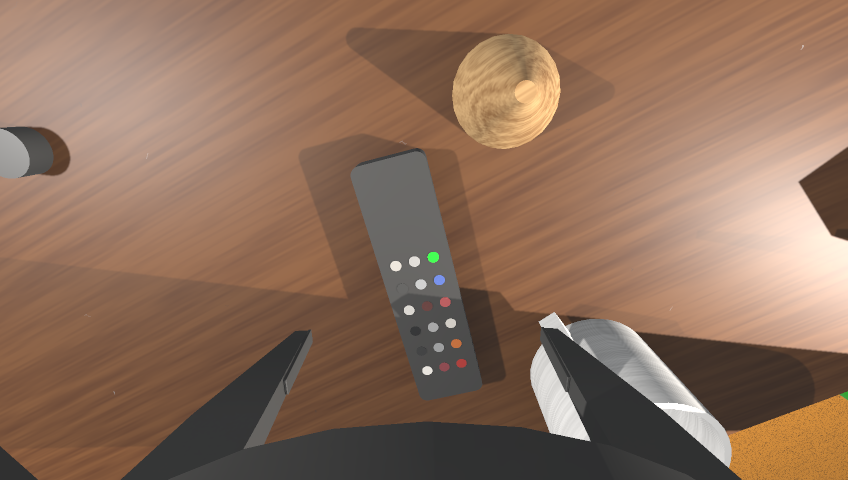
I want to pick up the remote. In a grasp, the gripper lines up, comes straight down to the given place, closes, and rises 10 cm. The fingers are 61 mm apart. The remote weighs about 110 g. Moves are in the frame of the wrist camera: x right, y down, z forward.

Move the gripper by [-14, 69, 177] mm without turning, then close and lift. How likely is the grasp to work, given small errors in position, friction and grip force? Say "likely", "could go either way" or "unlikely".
unlikely

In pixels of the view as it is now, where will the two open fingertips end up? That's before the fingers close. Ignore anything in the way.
[361, 373] and [447, 372]

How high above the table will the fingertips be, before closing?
10 mm

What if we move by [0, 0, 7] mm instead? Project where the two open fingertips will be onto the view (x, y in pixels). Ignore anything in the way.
[319, 329] and [533, 327]

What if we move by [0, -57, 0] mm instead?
[314, 123] and [542, 120]

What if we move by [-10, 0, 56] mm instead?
[326, 302] and [476, 301]

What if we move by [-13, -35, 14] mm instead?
[282, 209] and [484, 207]

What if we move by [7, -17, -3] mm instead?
[336, 271] and [571, 269]

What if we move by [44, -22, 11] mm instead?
[471, 252] and [678, 250]
